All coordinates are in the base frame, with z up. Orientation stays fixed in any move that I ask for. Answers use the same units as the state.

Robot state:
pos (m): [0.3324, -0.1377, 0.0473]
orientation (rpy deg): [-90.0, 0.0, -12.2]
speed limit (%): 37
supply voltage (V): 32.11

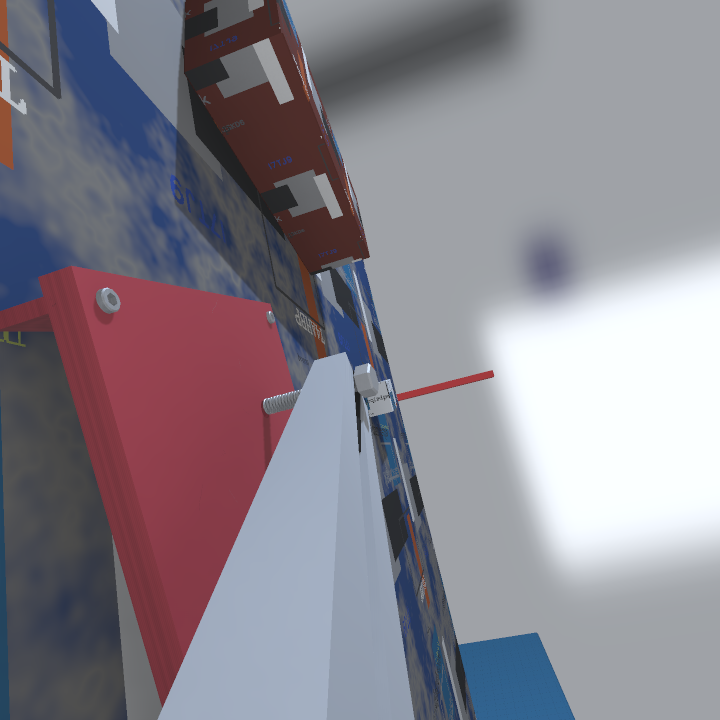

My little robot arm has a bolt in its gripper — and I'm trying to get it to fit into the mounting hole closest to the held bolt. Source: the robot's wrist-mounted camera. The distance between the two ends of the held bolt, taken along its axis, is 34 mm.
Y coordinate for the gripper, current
-0.1377 m
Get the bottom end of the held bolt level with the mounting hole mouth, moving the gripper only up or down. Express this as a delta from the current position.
[0.0000, 0.0000, -0.0004]
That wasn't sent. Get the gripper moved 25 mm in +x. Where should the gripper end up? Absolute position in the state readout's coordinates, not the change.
[0.3574, -0.1377, 0.0473]
